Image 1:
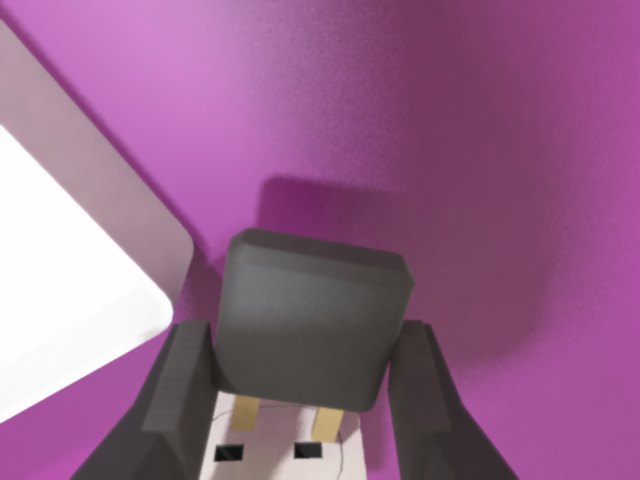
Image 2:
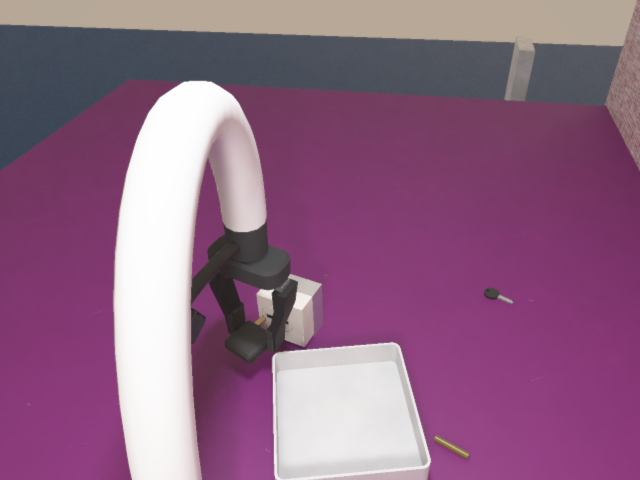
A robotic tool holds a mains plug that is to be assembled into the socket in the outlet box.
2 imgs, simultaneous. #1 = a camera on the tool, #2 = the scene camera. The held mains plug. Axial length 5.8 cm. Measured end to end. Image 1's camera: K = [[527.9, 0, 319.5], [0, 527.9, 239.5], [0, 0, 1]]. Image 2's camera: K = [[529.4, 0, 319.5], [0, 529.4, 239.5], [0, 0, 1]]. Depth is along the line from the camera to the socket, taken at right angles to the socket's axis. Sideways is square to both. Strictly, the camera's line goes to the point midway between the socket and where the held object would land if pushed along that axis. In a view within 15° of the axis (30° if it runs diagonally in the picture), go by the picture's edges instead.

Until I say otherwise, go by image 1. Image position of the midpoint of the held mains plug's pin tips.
(282, 431)
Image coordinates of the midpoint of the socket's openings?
(268, 451)
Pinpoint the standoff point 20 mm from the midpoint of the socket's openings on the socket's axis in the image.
(264, 400)
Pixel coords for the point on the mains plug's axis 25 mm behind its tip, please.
(299, 362)
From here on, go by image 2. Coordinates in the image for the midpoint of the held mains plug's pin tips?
(271, 322)
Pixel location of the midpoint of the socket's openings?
(277, 319)
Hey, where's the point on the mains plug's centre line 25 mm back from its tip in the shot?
(256, 335)
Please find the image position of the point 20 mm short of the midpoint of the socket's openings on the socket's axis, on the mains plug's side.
(268, 330)
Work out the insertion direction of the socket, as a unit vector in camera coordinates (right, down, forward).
[0.46, -0.54, 0.70]
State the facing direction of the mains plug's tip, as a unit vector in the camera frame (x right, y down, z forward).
[0.62, -0.50, 0.60]
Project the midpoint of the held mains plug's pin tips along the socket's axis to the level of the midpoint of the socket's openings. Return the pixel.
(274, 318)
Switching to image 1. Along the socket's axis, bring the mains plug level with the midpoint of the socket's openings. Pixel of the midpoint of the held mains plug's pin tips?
(283, 449)
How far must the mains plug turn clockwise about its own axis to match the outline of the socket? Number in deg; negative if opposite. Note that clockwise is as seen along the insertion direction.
-2
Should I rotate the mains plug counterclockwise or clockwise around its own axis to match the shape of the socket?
counterclockwise
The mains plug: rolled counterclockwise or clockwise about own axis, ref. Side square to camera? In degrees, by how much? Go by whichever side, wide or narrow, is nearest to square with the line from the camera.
counterclockwise, 7 degrees
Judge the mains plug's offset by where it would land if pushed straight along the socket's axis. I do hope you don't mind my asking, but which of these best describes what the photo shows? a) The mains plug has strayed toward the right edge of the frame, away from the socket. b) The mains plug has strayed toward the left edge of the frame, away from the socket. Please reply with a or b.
a
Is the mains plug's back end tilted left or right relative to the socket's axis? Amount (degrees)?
right, 12 degrees
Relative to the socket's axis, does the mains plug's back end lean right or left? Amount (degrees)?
right, 12 degrees
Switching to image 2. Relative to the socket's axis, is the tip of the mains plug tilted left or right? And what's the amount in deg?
right, 9 degrees
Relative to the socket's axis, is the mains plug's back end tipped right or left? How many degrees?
left, 9 degrees
